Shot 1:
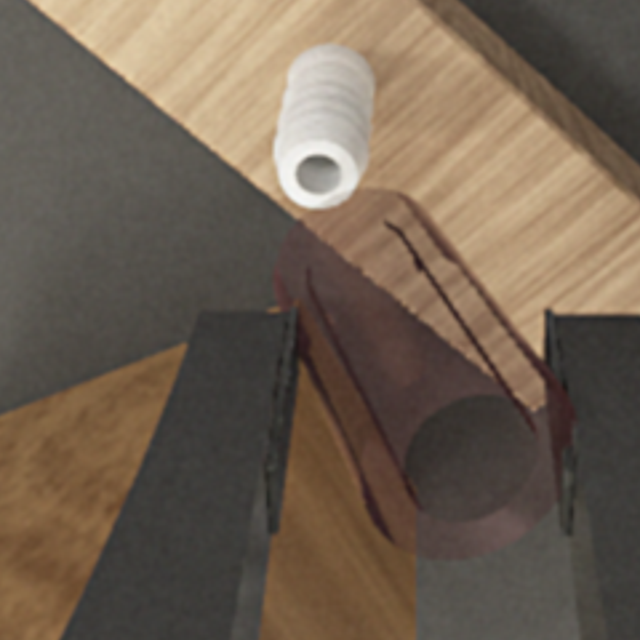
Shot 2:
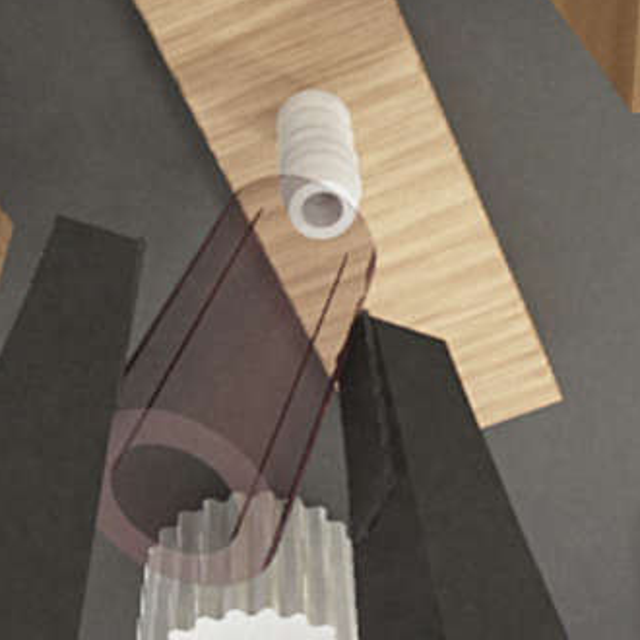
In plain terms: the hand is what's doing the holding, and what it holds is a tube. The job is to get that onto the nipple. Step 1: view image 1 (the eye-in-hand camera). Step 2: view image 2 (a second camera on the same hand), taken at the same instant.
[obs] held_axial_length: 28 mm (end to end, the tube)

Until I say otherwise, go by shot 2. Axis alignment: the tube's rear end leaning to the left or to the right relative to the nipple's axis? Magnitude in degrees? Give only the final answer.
Left, 19 deg
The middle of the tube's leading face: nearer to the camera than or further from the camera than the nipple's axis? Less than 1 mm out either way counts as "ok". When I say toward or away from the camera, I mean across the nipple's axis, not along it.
Nearer
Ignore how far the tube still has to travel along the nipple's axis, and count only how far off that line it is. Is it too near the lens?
Yes
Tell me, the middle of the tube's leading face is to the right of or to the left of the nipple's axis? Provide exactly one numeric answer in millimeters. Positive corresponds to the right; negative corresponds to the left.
-2.6
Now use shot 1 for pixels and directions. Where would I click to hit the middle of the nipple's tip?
[318, 174]
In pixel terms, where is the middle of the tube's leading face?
[360, 269]
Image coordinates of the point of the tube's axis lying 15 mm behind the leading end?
[413, 358]
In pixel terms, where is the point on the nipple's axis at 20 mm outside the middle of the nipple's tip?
[299, 310]
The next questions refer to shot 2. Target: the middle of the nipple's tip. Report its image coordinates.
[322, 210]
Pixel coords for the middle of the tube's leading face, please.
[298, 244]
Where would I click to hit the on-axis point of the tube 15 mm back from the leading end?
[241, 360]
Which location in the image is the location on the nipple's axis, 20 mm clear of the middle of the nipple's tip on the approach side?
[337, 349]
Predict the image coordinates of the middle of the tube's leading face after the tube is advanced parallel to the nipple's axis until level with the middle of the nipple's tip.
[293, 177]
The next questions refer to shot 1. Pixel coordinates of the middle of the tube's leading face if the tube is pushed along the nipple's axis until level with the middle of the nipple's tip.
[366, 198]
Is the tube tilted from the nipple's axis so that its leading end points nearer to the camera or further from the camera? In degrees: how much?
Further, 10 deg
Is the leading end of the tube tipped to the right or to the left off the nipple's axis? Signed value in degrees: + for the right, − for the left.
-16
